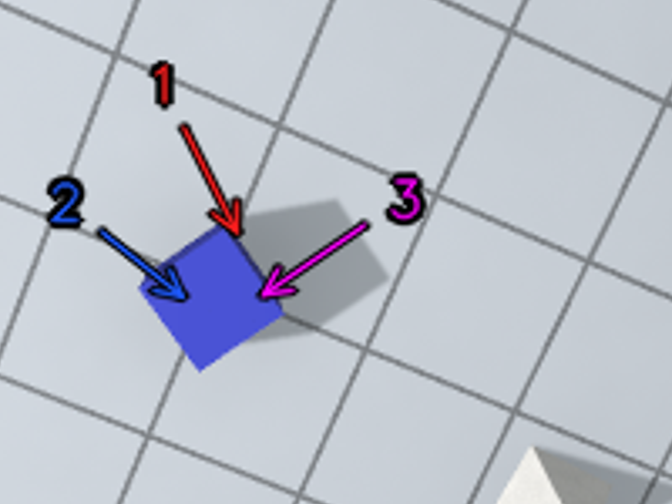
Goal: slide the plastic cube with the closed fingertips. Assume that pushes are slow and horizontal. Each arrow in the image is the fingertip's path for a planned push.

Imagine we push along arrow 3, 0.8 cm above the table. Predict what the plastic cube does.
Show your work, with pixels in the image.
The push goes from [364, 225] to [263, 294].
In the image, it goes mostly left.
The center of mass is at [212, 293].
The push's line passes below the center of mass.
Pushing left, below the center of mass, turns it clockwise.
Answer: It slides, and turns clockwise by about 30° (seen from above).
